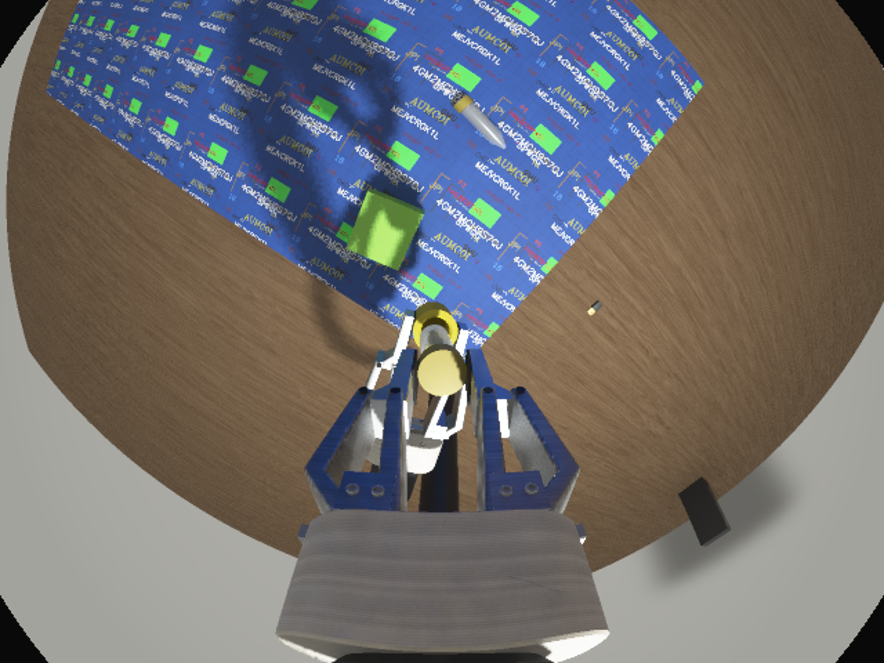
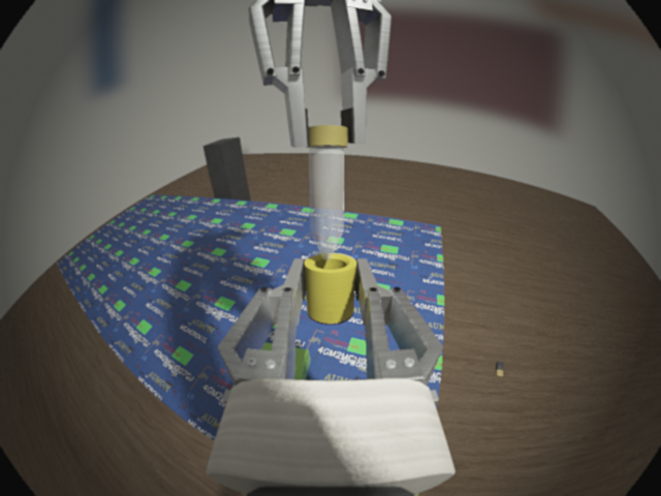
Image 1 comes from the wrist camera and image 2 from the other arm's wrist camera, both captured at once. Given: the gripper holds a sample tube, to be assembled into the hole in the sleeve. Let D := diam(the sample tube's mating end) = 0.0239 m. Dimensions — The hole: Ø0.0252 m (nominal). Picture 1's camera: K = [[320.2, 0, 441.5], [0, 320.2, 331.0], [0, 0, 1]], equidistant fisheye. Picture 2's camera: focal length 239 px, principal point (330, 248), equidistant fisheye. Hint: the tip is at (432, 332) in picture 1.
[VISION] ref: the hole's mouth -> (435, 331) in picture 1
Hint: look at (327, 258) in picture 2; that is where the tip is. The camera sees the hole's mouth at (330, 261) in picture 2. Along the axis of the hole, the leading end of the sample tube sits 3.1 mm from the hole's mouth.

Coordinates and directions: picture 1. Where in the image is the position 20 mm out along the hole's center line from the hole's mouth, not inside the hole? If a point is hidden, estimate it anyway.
(437, 338)
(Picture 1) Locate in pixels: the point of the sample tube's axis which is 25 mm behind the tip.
(434, 340)
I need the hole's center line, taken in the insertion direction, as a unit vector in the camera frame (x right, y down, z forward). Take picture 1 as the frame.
[-0.09, -0.25, 0.96]
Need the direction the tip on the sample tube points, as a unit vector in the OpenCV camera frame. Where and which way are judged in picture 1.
[-0.09, -0.25, 0.96]
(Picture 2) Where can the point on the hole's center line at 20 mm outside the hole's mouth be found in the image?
(330, 236)
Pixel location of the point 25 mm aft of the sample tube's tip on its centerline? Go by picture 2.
(326, 225)
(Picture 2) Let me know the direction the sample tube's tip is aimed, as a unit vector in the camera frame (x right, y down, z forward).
[0.00, 0.95, 0.32]
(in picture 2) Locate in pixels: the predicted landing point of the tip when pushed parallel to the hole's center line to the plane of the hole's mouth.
(327, 262)
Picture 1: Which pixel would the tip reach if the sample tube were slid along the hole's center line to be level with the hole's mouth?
(432, 331)
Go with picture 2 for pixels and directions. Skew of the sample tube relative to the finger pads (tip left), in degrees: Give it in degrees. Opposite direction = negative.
5
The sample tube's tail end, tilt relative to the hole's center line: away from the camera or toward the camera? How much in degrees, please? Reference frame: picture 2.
0 degrees
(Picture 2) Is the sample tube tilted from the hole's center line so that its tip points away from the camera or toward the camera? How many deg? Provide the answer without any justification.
0 degrees
